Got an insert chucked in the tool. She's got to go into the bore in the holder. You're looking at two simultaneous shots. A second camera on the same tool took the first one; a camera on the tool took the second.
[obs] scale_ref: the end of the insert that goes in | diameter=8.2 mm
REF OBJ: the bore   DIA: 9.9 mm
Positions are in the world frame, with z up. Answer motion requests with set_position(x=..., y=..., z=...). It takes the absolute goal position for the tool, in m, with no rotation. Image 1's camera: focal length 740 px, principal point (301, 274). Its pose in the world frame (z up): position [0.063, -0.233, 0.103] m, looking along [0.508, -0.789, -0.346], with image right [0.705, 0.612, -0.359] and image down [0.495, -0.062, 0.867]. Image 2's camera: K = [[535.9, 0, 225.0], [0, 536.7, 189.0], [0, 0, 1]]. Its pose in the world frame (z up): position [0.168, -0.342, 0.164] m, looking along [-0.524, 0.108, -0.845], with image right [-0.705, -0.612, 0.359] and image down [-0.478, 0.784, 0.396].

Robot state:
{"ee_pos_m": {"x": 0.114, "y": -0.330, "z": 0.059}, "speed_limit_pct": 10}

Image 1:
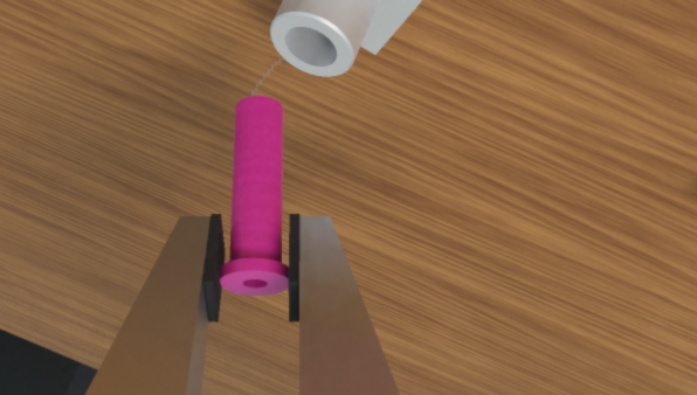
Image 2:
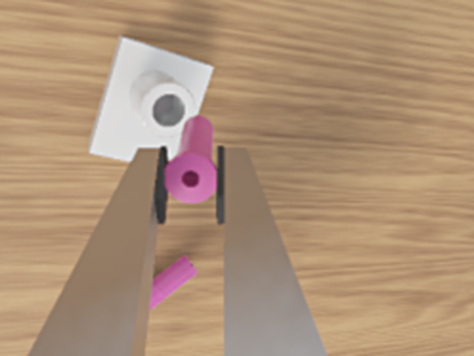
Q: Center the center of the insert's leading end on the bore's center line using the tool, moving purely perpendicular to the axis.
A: set_position(x=0.117, y=-0.329, z=0.059)
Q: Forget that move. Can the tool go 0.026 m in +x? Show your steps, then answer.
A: Now at {"x": 0.114, "y": -0.330, "z": 0.059}
Move by {"x": 0.026, "y": 0.000, "z": 0.000}
x: 0.114 + 0.026 = 0.140
y: -0.330 + 0.000 = -0.330
z: 0.059 + 0.000 = 0.059
Final answer: set_position(x=0.140, y=-0.330, z=0.059)
